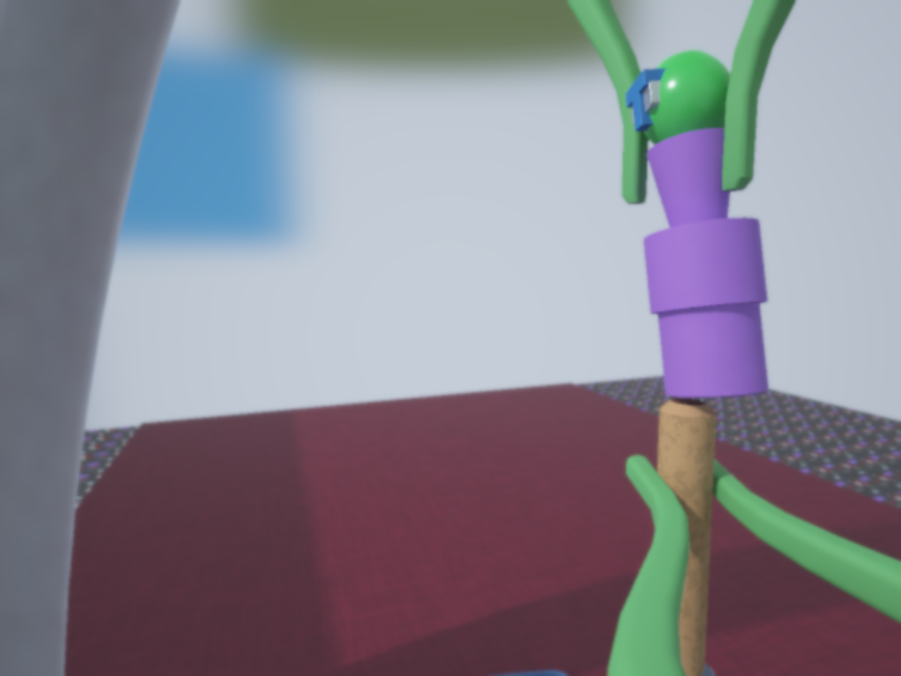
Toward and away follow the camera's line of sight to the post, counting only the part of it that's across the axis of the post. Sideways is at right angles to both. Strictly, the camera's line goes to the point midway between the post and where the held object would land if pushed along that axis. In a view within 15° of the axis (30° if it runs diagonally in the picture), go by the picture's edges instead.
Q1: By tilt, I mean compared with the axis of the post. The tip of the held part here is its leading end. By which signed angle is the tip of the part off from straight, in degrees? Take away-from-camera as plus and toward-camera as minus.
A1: -5.0°
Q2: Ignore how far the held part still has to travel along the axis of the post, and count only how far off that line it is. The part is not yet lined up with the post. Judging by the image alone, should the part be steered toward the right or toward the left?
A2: Toward the left
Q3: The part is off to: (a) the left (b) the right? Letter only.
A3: b
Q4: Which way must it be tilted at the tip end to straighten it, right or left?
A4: left
